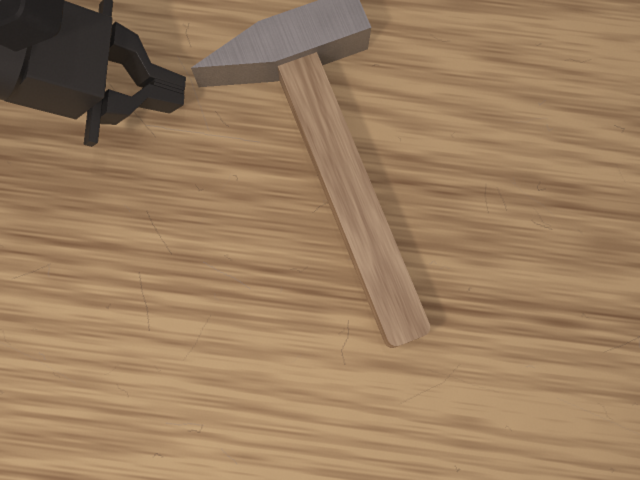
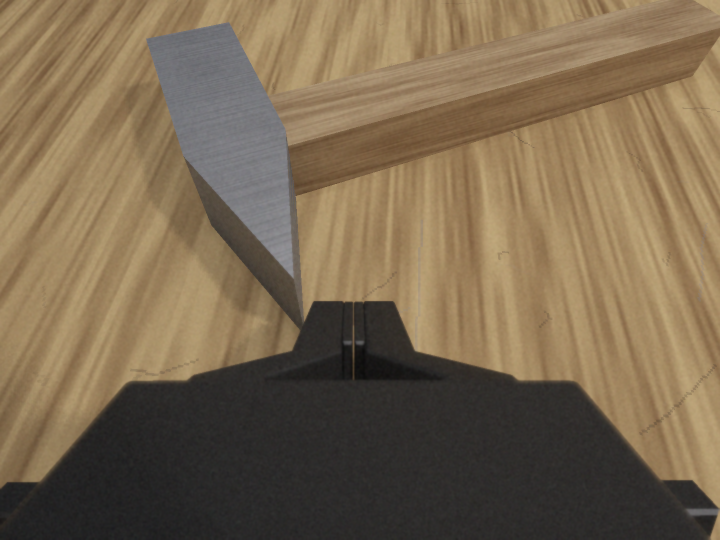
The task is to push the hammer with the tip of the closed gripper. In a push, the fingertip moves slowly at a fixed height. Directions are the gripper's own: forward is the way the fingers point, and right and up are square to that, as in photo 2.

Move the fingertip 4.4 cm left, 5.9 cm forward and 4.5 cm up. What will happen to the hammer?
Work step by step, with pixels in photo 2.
The push goes from (353, 339) to (224, 140).
In photo 2, it goes mostly up.
The center of mass is at (262, 136). Projected to the push's height, it's at (261, 128).
The push's line passes left of the center of mass.
Pushing up, left of the center of mass, turns it clockwise.
Answer: It slides, and turns clockwise by about 35° (seen from above).
